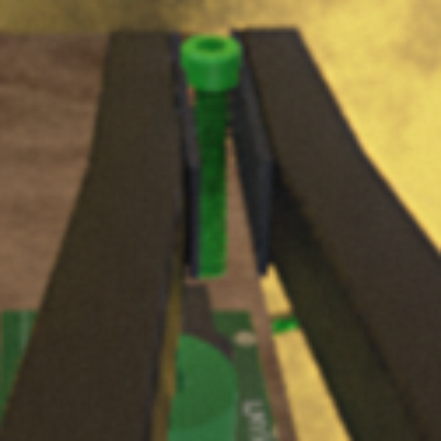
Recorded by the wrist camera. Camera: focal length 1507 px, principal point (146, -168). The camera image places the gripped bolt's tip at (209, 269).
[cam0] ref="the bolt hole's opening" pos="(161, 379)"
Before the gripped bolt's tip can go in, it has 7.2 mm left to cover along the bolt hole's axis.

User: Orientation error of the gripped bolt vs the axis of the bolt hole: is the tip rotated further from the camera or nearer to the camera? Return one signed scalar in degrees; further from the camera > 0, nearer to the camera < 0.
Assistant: 0
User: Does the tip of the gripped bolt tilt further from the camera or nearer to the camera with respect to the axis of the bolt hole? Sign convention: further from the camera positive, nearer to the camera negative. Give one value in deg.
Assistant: 0
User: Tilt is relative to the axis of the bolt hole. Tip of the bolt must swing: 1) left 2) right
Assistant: 1
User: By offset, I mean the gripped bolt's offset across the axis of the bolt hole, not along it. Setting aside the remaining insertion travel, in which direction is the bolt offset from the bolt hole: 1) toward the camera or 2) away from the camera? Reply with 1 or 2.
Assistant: 2
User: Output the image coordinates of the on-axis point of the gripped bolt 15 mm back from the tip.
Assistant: (210, 109)
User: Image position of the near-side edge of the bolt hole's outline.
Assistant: (160, 396)
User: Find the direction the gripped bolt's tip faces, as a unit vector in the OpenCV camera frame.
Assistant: [0.01, 0.95, 0.31]
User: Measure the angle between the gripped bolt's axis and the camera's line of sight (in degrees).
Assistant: 56
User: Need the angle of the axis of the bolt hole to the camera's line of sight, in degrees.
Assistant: 52
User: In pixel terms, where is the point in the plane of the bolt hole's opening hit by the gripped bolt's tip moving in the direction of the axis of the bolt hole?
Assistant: (204, 342)
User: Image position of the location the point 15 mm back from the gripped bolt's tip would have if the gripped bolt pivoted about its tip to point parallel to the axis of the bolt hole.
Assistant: (219, 108)
